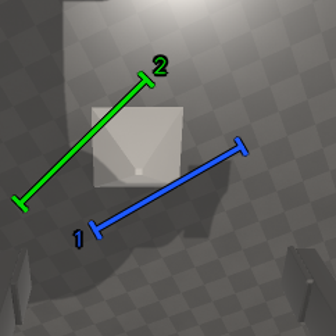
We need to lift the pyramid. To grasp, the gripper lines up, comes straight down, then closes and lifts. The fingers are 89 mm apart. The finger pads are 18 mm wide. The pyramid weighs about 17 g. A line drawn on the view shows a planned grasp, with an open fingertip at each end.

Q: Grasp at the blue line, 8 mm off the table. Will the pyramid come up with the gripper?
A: No
